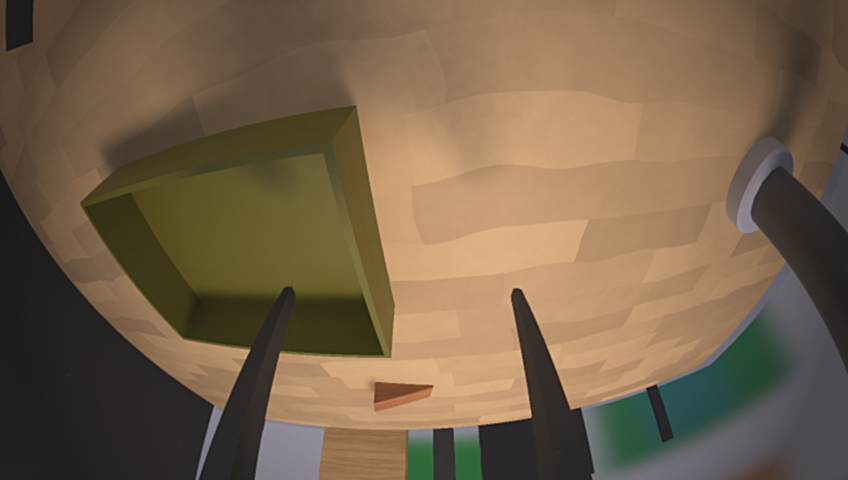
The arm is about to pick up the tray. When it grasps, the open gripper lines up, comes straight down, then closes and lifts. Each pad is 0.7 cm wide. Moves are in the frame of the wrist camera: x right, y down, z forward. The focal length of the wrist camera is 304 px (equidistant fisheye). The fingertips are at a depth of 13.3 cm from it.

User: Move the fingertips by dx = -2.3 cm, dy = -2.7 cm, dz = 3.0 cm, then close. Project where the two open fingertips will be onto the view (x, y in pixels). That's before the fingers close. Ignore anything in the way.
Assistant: (279, 233) and (456, 233)

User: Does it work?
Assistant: Yes

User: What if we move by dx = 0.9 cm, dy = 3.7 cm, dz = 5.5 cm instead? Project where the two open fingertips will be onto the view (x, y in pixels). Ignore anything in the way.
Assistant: (344, 333) and (499, 333)

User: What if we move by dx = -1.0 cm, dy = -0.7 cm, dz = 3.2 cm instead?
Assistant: (300, 268) and (477, 269)

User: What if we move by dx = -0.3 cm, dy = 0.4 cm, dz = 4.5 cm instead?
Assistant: (319, 284) and (485, 285)

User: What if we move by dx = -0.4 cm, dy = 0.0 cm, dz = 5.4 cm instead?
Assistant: (322, 276) and (481, 277)
